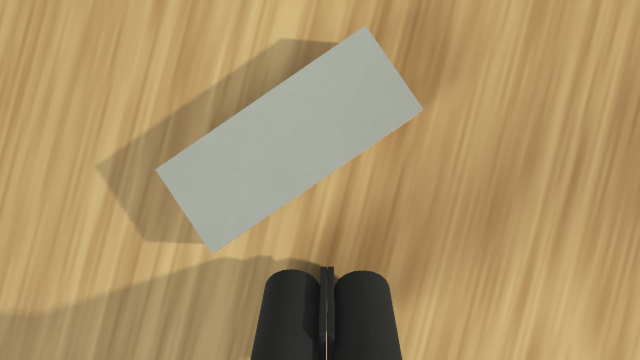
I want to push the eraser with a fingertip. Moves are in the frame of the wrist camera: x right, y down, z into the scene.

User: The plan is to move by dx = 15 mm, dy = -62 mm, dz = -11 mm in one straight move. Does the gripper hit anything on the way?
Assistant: Yes

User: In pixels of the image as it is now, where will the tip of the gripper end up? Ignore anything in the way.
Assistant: (396, 16)

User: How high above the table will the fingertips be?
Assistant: 16 mm
